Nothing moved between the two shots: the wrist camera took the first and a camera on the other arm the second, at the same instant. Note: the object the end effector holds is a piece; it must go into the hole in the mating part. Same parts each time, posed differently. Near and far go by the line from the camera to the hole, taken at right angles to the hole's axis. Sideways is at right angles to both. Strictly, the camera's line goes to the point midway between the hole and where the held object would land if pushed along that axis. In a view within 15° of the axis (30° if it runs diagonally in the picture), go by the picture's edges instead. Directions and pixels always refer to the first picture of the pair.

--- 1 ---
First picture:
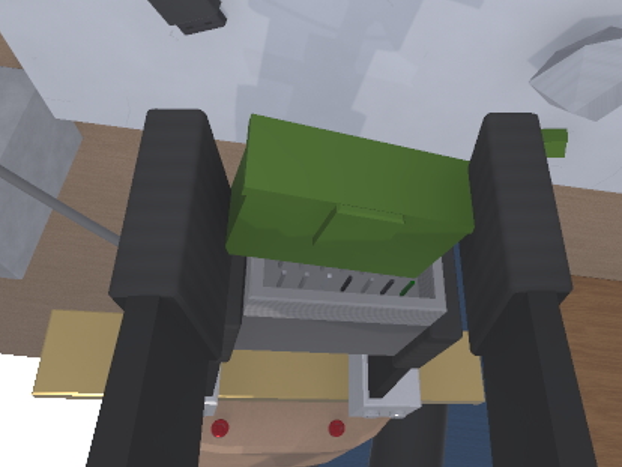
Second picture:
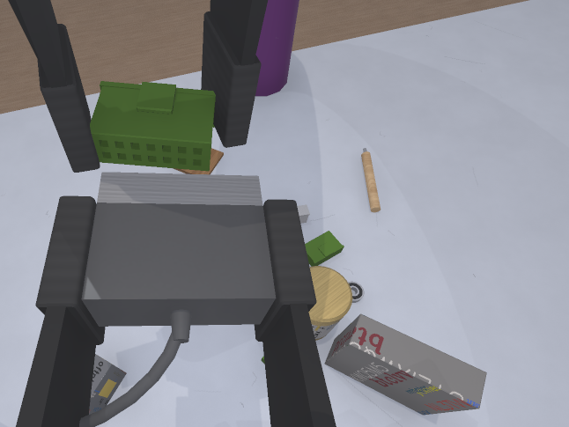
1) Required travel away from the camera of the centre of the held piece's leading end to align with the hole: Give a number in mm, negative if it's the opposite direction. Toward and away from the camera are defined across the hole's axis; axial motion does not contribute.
5.1
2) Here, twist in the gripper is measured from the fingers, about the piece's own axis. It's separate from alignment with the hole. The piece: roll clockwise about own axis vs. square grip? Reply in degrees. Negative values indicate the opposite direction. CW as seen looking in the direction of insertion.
0
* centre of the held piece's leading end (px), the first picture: (324, 237)
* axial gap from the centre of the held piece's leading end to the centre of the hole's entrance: 13.0 mm

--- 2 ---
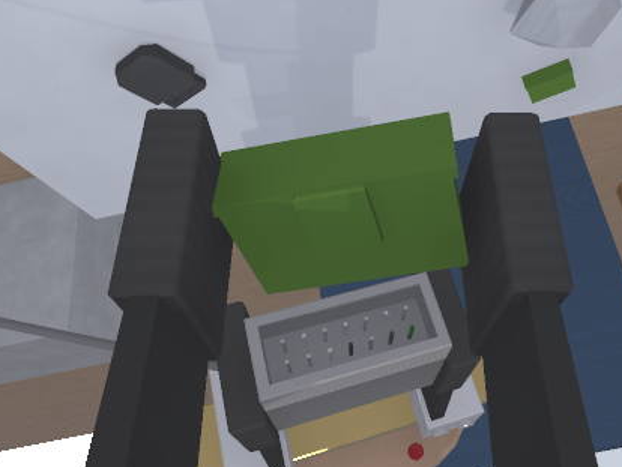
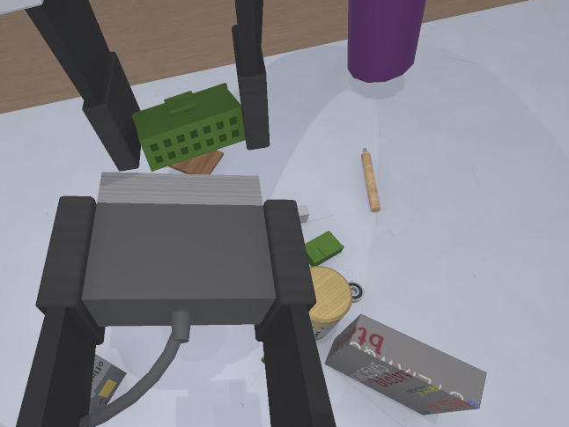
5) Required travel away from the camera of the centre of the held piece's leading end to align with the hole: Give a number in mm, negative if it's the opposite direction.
-5.0
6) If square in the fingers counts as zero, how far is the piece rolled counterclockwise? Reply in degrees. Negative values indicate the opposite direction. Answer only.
-2
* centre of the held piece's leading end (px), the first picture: (366, 254)
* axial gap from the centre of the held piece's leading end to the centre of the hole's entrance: 24.6 mm

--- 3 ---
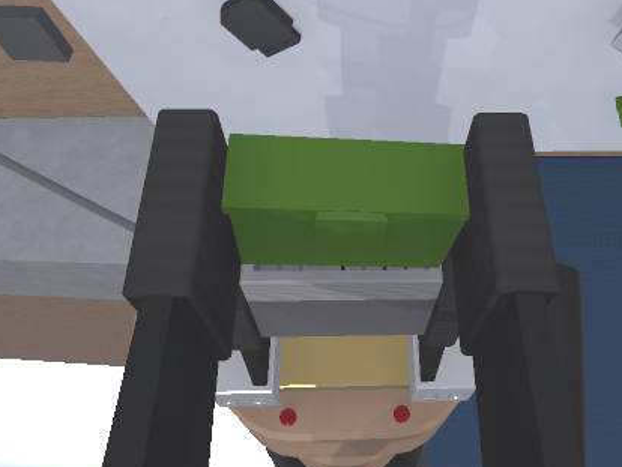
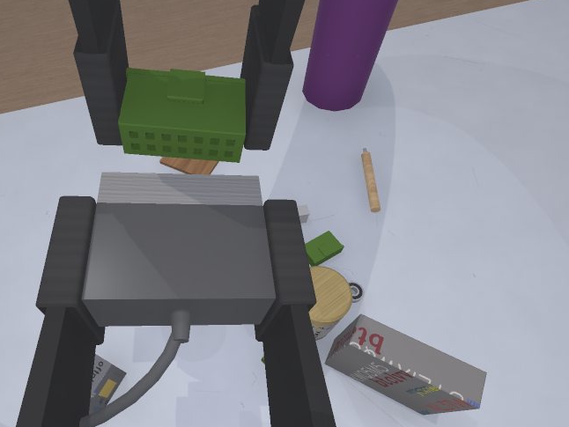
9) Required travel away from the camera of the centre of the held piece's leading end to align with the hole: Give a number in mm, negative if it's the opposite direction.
5.1
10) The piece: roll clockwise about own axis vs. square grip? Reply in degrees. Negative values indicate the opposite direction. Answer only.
0
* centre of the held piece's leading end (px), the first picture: (342, 236)
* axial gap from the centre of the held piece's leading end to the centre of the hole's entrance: 12.7 mm

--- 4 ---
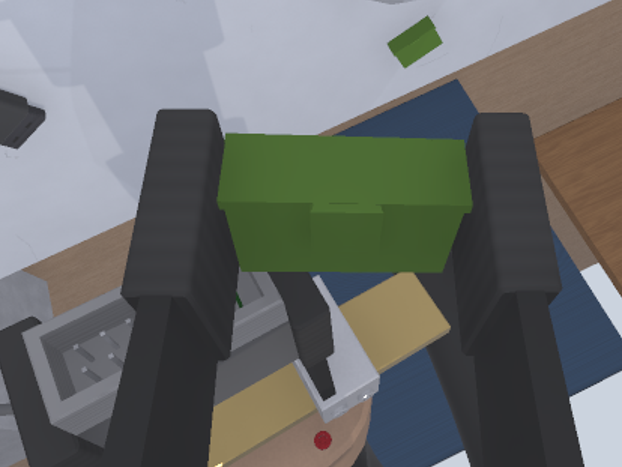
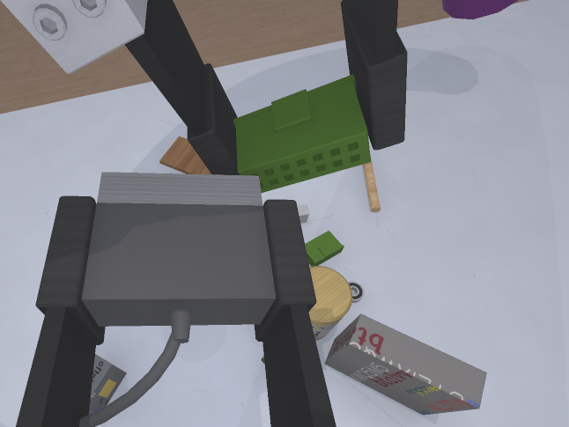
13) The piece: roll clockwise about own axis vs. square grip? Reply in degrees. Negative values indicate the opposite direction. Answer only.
0
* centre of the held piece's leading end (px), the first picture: (343, 243)
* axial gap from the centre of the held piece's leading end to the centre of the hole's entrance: 4.7 mm

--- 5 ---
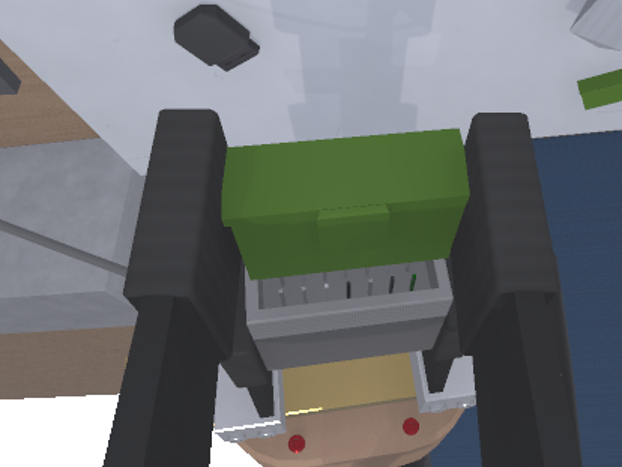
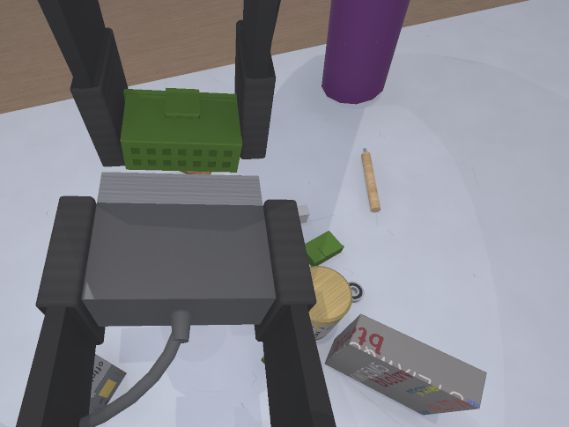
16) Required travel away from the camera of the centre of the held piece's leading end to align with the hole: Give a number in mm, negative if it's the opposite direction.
0.2
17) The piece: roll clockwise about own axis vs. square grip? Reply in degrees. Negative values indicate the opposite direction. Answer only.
-6
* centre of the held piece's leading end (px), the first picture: (347, 240)
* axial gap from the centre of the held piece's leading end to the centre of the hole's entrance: 12.7 mm

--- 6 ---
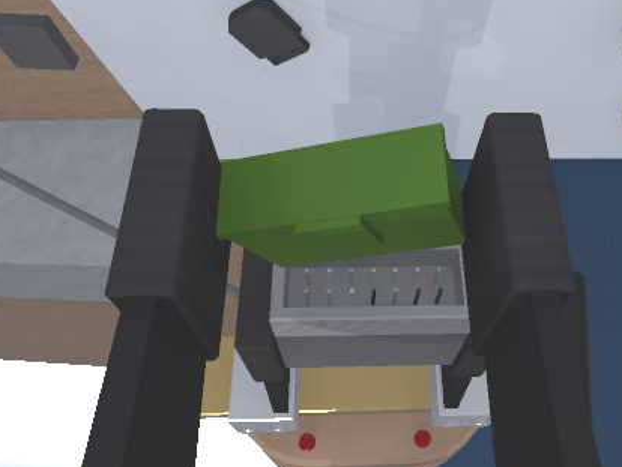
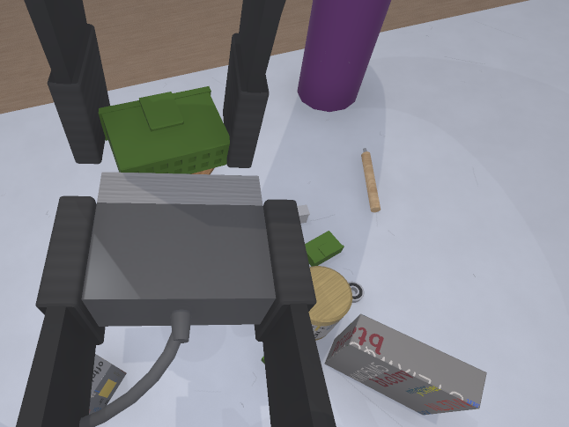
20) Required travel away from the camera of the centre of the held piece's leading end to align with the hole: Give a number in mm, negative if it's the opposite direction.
-3.7
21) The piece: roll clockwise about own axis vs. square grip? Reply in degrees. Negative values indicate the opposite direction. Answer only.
-2
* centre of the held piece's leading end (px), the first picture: (370, 225)
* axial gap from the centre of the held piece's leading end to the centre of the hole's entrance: 13.1 mm
